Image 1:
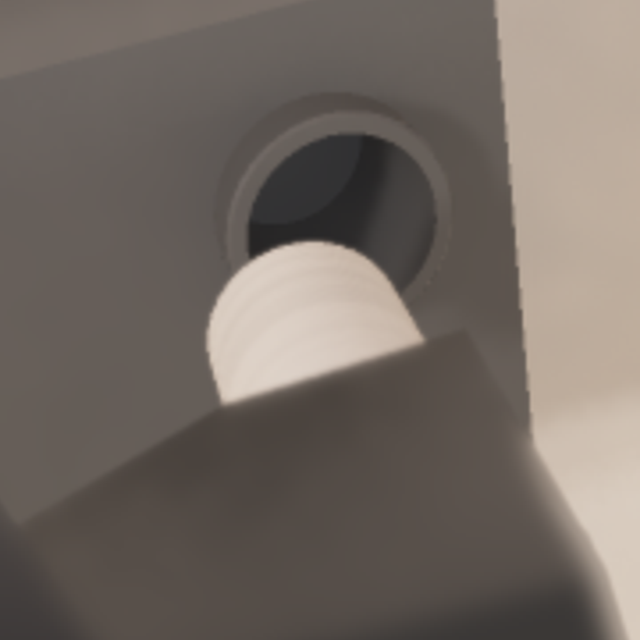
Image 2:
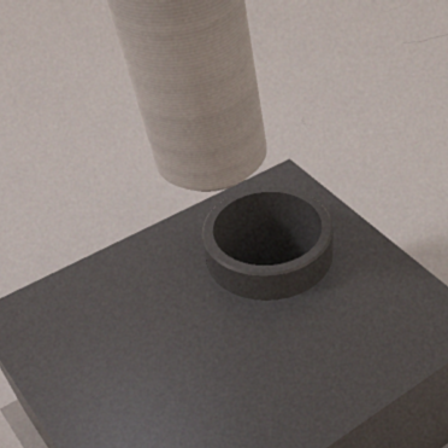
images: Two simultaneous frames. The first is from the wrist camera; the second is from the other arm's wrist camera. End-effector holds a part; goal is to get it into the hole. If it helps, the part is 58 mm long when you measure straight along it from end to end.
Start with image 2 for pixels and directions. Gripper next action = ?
Swing the part's rear end 3.4° right, pivoting on its tip. Move the part 8 mm right and 4 mm farther from the camera. Then push it straight in.
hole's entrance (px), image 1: (342, 231)
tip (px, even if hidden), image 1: (301, 327)
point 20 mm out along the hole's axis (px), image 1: (400, 311)
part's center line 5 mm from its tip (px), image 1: (311, 350)
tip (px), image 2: (213, 163)
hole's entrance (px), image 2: (267, 227)
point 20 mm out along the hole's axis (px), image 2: (259, 135)
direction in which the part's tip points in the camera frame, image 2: [0.05, 0.63, 0.77]
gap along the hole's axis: 18 mm
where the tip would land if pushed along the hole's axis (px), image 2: (226, 247)
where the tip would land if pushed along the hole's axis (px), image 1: (258, 251)
